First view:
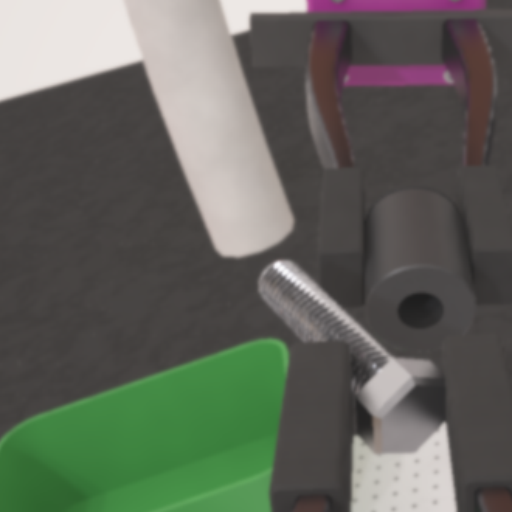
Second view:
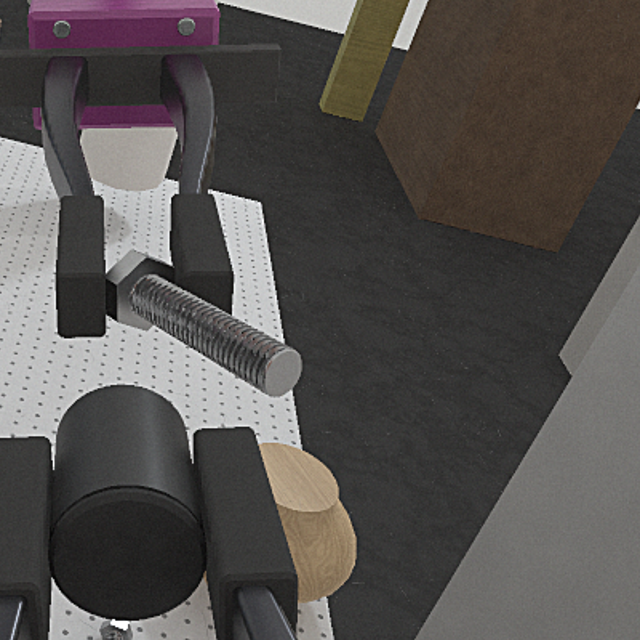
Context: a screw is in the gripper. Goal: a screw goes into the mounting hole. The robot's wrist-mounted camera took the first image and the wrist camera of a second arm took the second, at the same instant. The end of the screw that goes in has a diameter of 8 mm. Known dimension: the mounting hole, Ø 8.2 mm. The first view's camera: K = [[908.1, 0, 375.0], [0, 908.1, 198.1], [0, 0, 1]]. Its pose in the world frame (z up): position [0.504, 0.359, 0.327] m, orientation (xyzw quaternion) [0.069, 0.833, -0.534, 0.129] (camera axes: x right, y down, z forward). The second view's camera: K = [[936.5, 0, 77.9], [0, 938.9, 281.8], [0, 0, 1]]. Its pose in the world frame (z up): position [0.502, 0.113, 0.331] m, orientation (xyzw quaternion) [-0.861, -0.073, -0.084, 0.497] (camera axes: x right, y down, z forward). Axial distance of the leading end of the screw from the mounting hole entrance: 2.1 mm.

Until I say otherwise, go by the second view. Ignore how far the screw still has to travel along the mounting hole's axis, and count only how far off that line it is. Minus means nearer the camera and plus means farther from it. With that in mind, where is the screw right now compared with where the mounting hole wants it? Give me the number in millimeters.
-4.6 mm

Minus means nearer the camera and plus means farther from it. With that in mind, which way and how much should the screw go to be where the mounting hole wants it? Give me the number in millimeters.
+4.6 mm

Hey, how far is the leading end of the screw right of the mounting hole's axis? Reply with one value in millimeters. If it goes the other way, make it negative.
25.4

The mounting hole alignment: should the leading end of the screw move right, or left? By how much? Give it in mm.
25.4 mm left

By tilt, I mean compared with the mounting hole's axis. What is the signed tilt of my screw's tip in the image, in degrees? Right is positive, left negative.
31°

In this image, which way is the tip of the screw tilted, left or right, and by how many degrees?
Right, 31 degrees
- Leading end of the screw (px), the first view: (278, 280)
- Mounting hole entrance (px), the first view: (420, 310)
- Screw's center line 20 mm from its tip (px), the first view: (339, 342)
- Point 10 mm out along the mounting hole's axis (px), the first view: (424, 348)
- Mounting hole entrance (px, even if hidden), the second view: (121, 440)
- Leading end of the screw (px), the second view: (283, 374)
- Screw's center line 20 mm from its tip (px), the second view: (198, 324)
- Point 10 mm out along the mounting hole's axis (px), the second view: (119, 406)
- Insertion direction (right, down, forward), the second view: [-0.01, 0.39, -0.92]
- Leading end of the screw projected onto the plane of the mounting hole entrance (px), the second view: (286, 381)
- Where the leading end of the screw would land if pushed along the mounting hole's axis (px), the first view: (279, 272)
